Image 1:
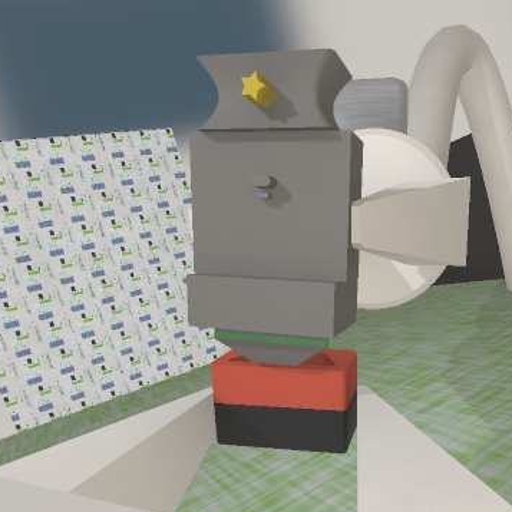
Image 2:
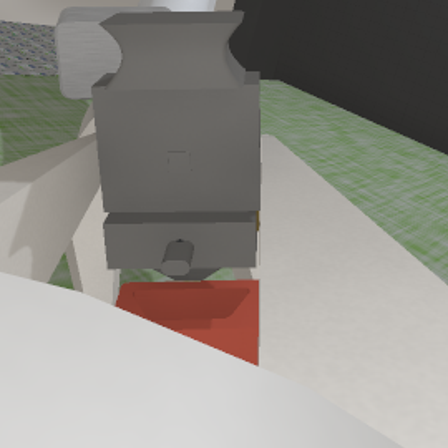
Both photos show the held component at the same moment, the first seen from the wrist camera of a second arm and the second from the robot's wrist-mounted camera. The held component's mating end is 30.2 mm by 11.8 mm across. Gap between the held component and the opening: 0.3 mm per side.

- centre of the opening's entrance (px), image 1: (286, 357)
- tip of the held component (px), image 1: (277, 361)
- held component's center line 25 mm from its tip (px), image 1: (277, 266)
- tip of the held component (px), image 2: (190, 275)
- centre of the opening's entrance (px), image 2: (190, 303)
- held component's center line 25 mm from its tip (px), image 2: (185, 191)
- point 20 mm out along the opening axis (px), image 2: (189, 231)
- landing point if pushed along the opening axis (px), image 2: (190, 280)
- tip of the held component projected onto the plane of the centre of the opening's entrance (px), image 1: (277, 367)
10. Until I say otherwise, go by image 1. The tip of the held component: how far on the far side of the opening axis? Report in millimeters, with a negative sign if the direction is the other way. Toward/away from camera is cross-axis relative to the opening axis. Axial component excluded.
-10
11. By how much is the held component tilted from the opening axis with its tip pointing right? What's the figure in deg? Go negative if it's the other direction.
-3
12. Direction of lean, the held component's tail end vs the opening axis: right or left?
right
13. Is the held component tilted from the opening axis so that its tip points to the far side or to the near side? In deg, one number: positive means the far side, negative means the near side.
-2
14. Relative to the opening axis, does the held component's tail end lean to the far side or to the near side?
far side
